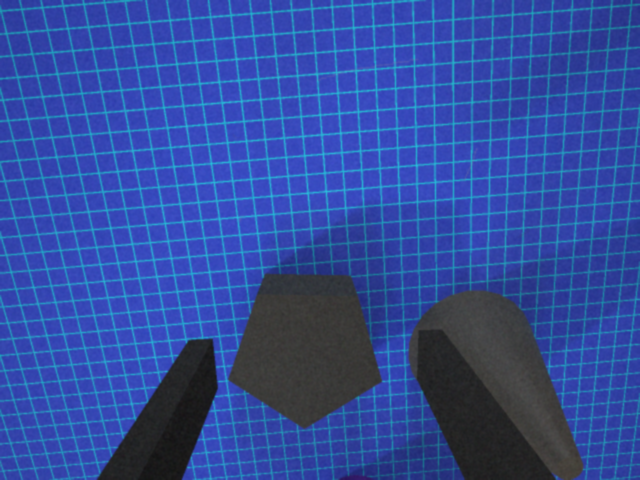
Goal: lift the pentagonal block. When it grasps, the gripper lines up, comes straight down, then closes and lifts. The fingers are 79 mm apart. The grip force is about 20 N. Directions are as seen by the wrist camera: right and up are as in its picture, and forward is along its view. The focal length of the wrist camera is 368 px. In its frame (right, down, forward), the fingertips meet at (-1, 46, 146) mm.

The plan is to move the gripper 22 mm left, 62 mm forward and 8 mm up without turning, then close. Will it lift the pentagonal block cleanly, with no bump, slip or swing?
No.

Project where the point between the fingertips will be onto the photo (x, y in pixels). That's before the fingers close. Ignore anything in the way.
(279, 308)

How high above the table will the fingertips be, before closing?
13 mm

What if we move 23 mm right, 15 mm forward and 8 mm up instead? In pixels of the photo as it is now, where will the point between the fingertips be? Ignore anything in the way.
(371, 327)

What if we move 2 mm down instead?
(317, 361)

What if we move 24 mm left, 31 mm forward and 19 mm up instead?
(267, 297)

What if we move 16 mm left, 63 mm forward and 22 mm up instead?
(289, 283)

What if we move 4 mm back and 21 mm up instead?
(316, 307)

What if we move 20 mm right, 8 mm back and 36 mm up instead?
(371, 268)

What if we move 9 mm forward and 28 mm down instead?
(317, 418)
